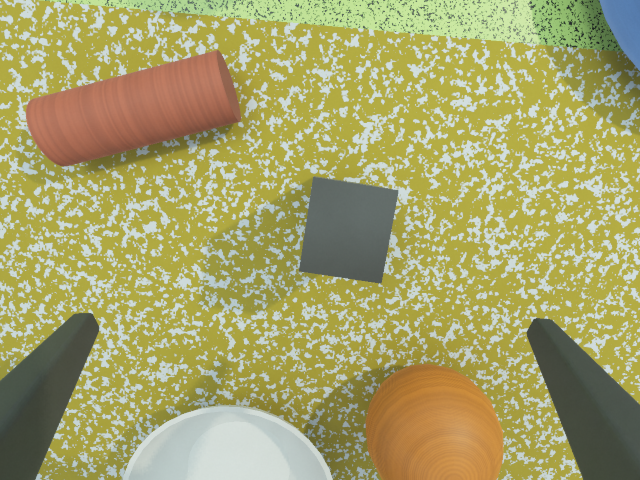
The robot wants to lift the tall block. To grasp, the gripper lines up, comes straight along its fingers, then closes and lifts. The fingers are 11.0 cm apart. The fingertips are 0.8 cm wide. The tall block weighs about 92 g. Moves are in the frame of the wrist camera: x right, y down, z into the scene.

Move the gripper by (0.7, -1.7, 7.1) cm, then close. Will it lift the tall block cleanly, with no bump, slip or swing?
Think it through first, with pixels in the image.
Open fingertips: (205, 248) and (460, 252)
Their height above the table: 6.7 cm
Way in: clear.
The fingers overlap it by 1.6 cm from their tips.
Width at the pads: 3.5 cm
Once gripped, the pads press on it about 5° from head-on.
Weight: about 92 g
Center of mass: (341, 220)
The pads can hold that.
Answer: Yes

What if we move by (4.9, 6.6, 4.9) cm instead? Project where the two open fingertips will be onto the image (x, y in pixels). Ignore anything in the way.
(299, 470) and (590, 472)

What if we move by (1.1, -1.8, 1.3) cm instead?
(161, 250) and (546, 255)

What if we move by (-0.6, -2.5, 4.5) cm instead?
(150, 227) and (450, 231)

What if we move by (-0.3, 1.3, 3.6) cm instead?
(144, 337) and (465, 341)
